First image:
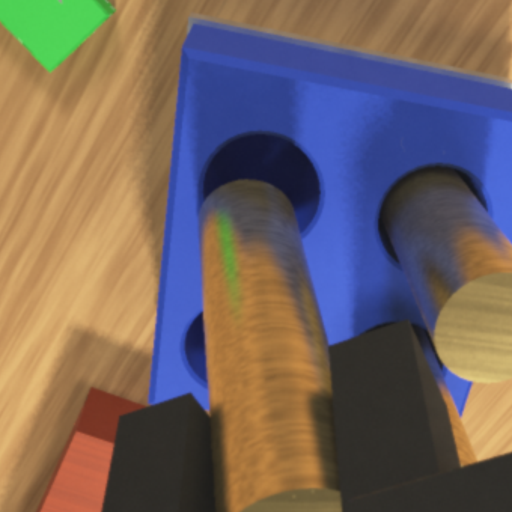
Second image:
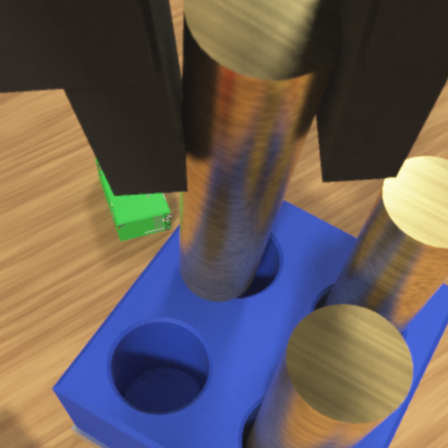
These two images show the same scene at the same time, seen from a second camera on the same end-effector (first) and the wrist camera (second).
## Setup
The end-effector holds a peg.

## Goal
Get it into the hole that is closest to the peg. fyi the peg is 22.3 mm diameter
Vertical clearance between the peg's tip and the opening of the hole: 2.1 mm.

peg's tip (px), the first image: [247, 224]
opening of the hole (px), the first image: [262, 194]
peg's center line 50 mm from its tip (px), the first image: [269, 363]
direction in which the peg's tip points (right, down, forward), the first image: [-0.18, -0.63, 0.76]
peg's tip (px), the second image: [217, 265]
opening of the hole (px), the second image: [235, 256]
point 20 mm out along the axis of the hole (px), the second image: [242, 213]
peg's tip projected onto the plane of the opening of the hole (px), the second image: [217, 269]
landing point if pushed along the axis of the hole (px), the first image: [247, 220]

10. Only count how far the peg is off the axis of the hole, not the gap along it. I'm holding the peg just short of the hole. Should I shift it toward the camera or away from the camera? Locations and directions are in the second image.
I should shift it away from the camera.

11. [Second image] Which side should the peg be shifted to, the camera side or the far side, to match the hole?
The far side, 5.3 mm.

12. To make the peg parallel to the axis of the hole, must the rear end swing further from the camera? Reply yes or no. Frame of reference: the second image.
yes

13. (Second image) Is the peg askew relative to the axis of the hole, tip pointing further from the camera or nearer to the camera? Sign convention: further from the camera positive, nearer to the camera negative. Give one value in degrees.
+10.0

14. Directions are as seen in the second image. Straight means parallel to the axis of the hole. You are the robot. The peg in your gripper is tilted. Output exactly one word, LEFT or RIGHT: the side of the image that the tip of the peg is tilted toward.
LEFT
